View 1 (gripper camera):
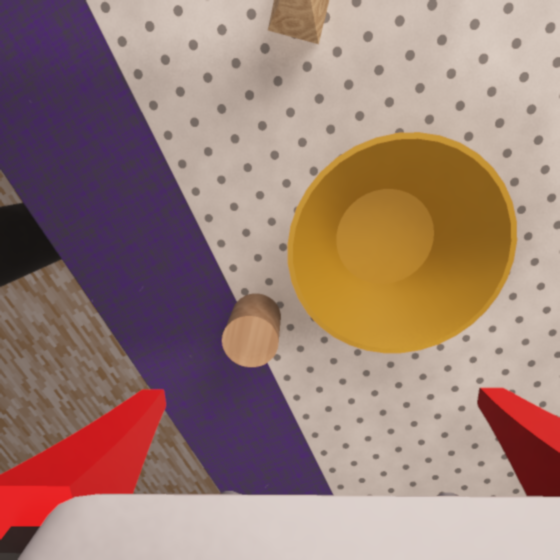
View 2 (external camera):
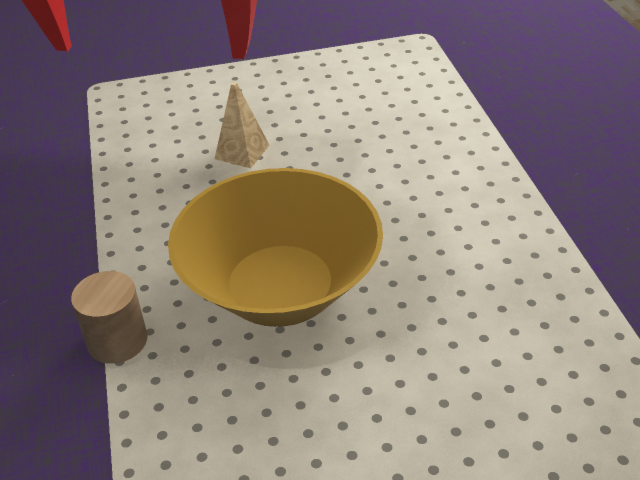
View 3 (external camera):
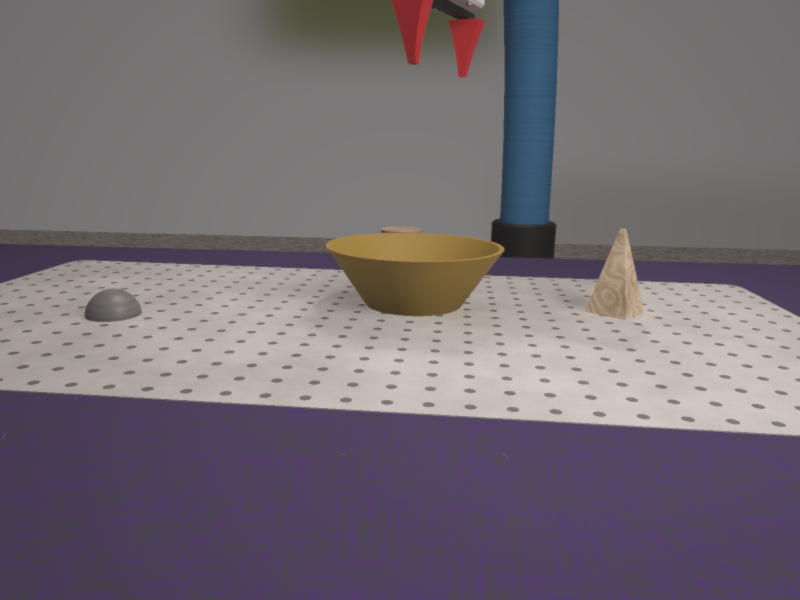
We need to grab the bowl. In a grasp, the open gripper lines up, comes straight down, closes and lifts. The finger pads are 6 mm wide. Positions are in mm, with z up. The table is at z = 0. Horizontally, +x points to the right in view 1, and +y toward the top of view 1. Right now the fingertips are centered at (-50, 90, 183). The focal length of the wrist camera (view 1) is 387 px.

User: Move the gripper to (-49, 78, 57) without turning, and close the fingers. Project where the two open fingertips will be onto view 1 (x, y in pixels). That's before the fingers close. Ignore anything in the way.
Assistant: (231, 292) and (383, 290)

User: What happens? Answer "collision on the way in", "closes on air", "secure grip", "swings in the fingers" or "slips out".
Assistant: closes on air
